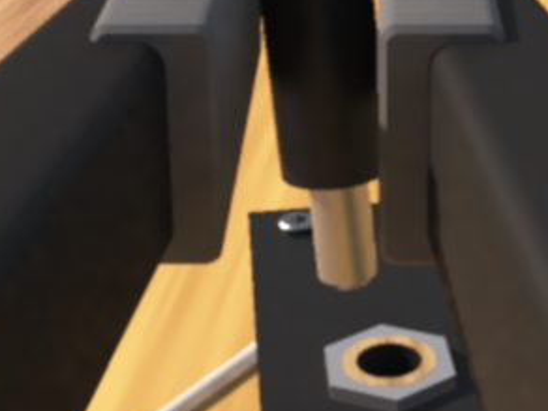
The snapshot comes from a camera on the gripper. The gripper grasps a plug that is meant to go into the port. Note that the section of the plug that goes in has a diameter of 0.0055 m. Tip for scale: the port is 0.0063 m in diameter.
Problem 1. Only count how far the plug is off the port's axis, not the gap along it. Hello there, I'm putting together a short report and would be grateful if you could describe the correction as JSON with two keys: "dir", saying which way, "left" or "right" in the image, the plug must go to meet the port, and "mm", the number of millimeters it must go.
{"dir": "right", "mm": 3}
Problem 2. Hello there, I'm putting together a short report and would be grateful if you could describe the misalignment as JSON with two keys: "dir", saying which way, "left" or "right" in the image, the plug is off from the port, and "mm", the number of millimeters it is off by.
{"dir": "left", "mm": 3}
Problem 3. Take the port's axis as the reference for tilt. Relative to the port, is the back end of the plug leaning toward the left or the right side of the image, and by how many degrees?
Toward the left side, 4 degrees
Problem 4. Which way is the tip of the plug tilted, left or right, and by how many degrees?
Right, 4 degrees
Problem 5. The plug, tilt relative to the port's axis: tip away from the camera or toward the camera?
toward
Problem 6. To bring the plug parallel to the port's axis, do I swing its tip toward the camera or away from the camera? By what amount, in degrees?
away, 3°
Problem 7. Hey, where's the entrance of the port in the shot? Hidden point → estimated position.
(388, 360)
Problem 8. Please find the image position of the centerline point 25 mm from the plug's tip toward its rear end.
(319, 21)
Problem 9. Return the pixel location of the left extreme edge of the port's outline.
(355, 361)
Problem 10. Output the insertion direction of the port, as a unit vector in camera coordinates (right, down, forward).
[0.03, 0.96, 0.29]
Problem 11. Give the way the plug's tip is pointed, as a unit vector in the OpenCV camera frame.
[0.10, 0.97, 0.24]
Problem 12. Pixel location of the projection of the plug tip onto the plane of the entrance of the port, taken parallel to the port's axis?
(352, 363)
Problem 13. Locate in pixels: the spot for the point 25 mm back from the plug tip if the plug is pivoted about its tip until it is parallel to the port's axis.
(338, 24)
